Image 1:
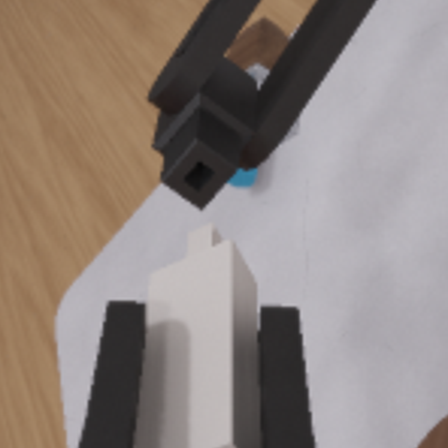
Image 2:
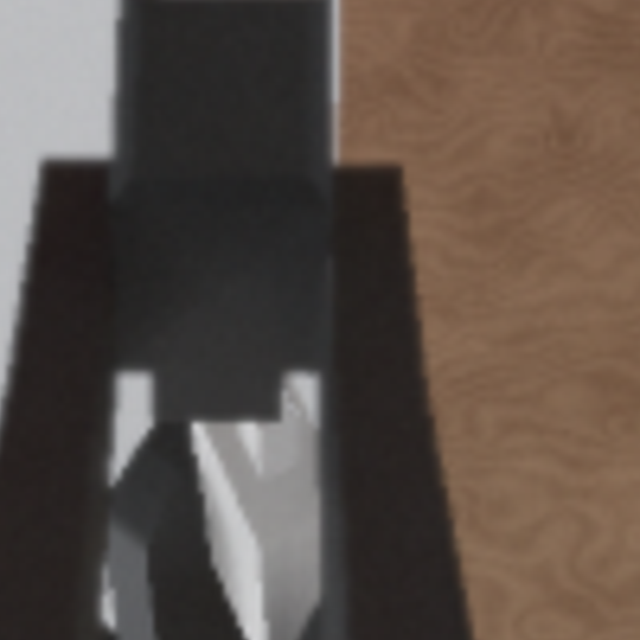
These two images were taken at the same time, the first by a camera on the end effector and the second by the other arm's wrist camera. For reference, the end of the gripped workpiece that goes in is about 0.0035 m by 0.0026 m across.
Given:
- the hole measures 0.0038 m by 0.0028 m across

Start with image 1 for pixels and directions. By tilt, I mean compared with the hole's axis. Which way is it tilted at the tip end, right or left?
left

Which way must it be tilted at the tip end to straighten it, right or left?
right

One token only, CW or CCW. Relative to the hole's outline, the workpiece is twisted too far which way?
CW

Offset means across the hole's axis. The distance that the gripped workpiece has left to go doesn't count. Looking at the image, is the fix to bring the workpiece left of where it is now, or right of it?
The fix is to bring it left.

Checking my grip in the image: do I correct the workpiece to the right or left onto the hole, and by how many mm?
Left, 2 mm

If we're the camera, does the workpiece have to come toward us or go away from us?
toward us

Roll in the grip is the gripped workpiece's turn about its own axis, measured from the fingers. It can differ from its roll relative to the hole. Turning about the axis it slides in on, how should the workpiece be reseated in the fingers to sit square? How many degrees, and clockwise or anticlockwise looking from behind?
29 degrees clockwise

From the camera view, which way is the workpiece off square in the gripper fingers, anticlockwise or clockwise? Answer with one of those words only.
anticlockwise

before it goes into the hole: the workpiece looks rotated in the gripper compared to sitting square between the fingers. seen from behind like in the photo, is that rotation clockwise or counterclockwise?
counterclockwise

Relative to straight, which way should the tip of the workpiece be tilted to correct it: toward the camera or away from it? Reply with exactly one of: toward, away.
away

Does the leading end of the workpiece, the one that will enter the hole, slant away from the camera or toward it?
toward
